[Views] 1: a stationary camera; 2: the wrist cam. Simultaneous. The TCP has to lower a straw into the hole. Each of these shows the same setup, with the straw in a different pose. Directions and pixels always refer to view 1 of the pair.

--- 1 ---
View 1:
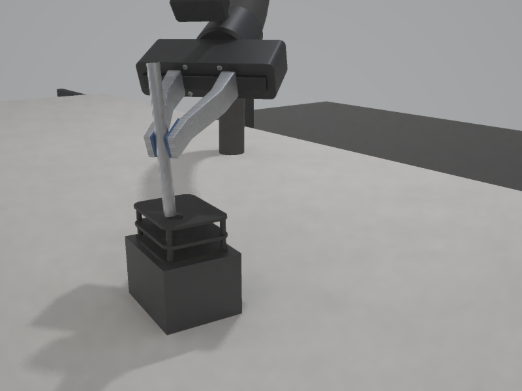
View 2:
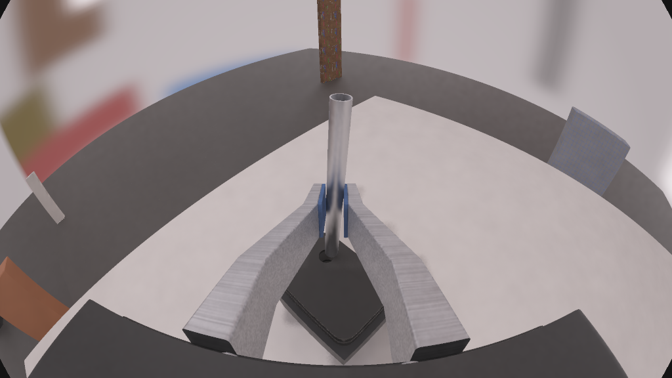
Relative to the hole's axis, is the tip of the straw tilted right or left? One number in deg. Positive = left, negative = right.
-3

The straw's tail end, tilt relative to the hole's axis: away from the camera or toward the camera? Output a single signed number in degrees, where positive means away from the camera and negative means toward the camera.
2

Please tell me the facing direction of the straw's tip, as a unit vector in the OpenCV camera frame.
[0.07, 0.96, 0.27]

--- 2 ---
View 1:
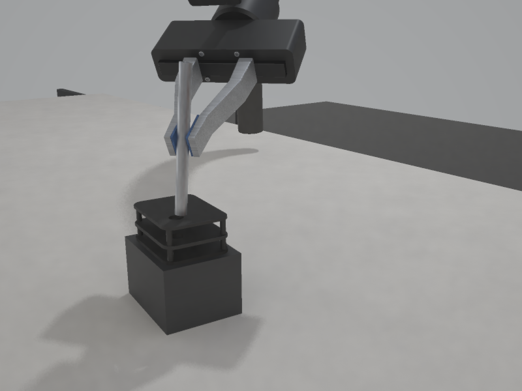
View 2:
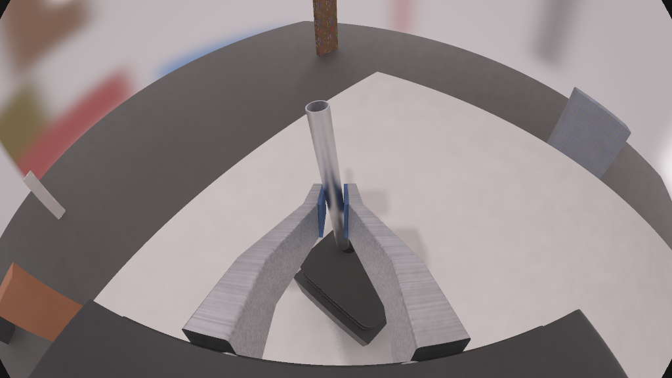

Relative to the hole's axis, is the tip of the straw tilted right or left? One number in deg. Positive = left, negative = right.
4

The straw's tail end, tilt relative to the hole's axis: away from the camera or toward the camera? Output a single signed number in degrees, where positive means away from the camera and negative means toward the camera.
-2

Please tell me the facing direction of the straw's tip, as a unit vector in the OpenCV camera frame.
[-0.07, 0.95, 0.31]

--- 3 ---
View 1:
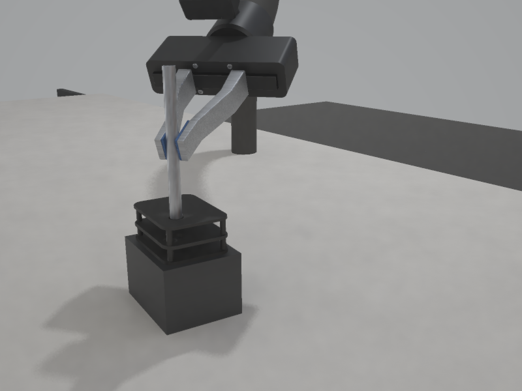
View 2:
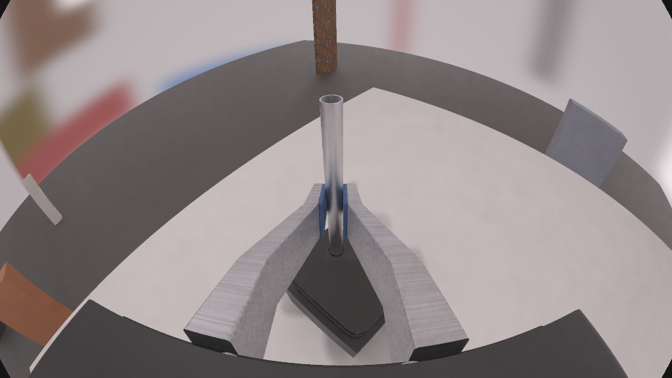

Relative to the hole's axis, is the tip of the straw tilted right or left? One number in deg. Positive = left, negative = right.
0

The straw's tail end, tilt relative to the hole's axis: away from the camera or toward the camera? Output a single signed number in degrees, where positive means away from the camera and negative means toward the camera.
0

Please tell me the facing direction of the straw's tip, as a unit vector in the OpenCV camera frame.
[0.00, 0.96, 0.29]
